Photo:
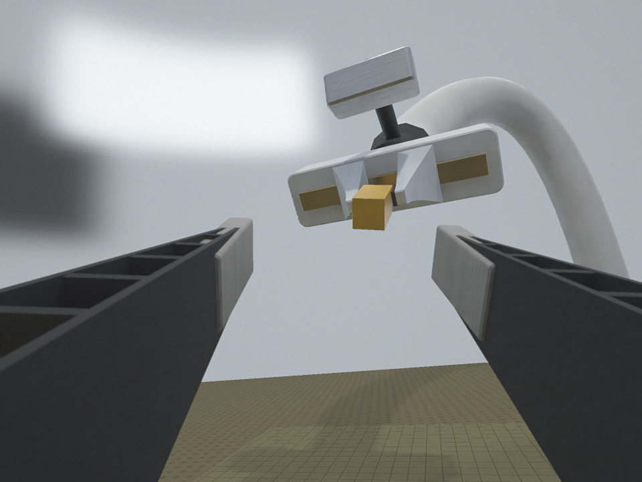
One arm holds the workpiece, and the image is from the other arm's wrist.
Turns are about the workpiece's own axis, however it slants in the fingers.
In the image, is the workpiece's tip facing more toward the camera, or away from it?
Toward

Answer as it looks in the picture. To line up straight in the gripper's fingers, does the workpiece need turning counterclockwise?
Yes
